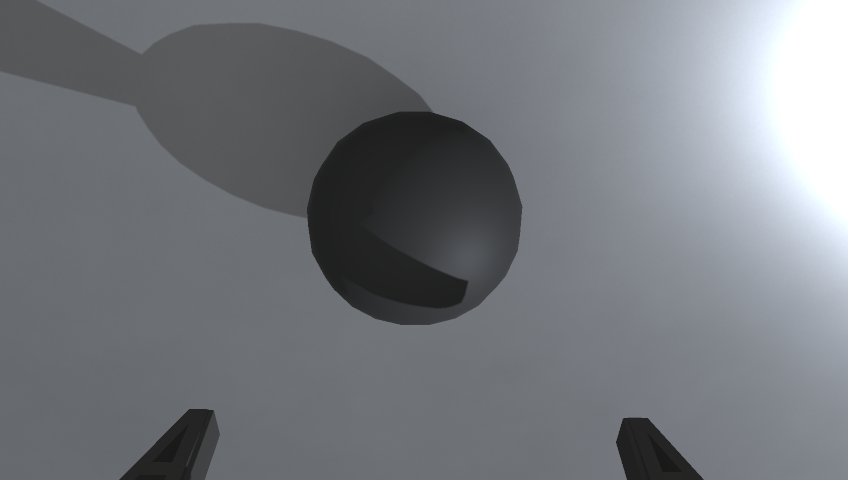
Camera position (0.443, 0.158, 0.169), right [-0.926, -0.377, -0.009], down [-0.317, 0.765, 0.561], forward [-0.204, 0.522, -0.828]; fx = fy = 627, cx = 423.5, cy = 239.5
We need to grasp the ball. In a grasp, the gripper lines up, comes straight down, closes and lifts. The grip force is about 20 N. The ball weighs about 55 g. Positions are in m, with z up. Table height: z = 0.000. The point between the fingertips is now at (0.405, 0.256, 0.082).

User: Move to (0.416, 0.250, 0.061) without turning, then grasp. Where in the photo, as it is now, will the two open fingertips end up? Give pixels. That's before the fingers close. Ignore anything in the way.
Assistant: (196, 318) and (564, 325)

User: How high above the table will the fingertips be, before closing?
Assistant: 0.061 m

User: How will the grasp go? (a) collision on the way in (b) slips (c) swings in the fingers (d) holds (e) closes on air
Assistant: e
